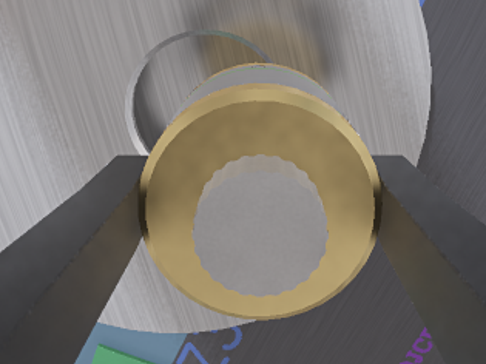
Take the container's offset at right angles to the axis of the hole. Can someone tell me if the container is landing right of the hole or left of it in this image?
It's landing right of it.

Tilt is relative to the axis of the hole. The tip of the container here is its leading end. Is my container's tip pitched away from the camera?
Yes.

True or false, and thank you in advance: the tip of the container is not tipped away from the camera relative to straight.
False

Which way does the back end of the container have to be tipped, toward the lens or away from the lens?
Away from the lens
